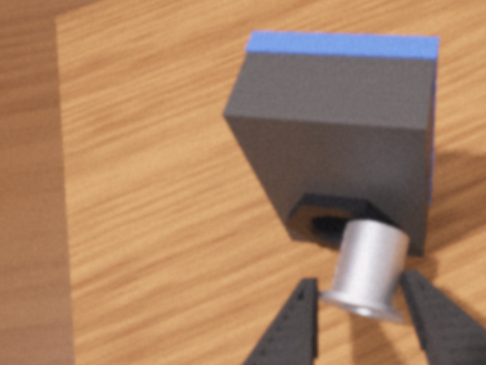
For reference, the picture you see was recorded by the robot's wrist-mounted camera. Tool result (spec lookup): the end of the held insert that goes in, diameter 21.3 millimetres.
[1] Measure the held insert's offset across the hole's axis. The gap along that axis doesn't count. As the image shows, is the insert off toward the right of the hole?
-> Yes
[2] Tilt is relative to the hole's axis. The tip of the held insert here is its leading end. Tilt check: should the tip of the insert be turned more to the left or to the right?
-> left
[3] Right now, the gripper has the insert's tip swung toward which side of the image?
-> Right
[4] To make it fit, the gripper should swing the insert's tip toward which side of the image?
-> Left
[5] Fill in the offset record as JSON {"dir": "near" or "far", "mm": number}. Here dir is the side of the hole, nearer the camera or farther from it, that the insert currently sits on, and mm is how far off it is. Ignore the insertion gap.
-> {"dir": "near", "mm": 9.7}
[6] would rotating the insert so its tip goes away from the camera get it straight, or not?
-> yes
